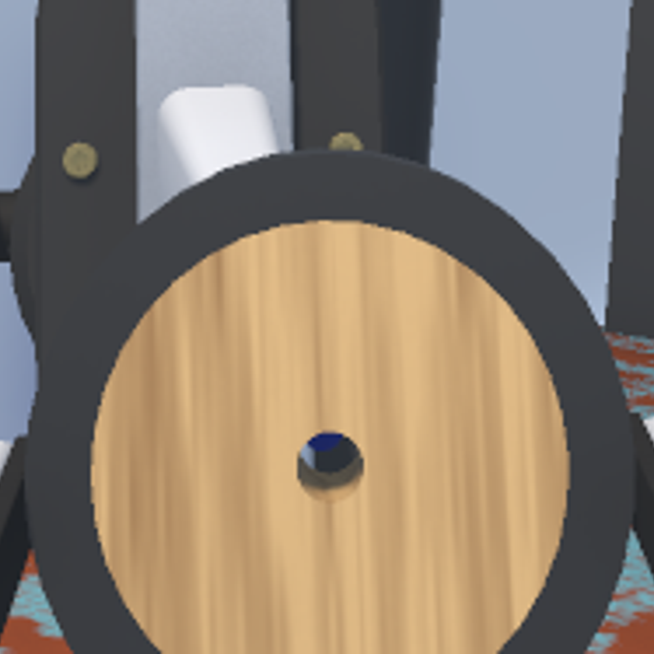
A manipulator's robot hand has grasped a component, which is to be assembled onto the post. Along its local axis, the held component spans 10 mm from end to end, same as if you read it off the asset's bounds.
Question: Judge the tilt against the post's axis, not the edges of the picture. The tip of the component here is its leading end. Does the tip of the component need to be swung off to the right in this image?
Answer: No.
